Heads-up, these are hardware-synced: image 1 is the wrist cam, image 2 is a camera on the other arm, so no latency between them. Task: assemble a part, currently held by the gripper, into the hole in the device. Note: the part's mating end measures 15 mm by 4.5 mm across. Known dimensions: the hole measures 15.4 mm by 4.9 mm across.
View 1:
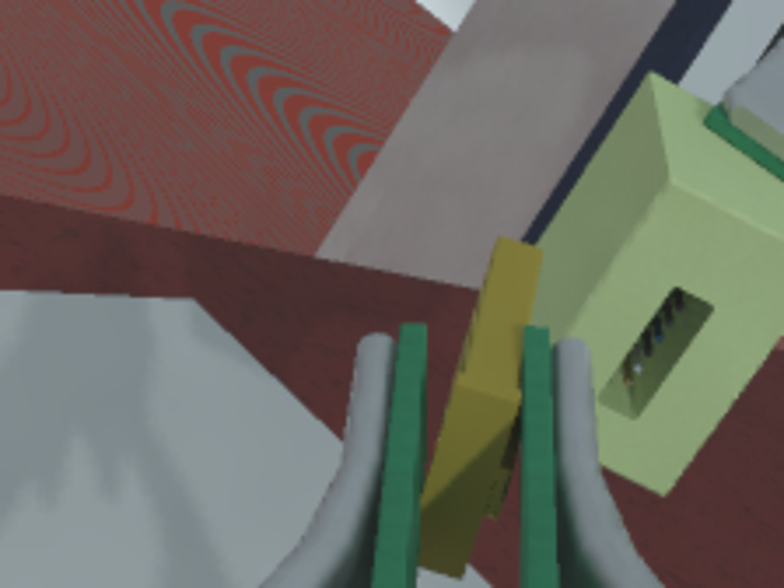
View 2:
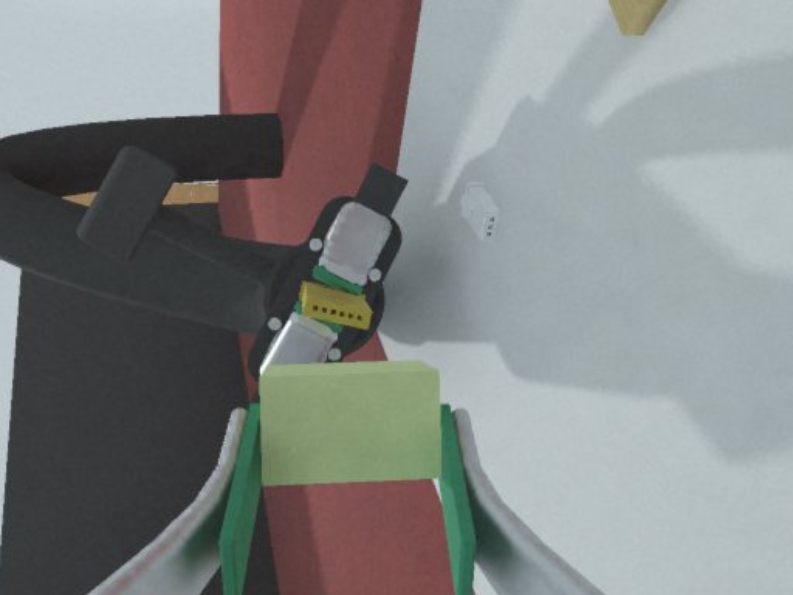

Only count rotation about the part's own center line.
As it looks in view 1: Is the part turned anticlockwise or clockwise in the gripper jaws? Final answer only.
Clockwise

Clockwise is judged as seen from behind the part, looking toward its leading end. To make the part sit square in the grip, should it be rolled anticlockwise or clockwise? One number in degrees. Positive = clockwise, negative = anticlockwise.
-15

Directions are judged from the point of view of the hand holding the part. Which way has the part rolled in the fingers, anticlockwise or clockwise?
Clockwise

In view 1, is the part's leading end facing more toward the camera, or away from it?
Away
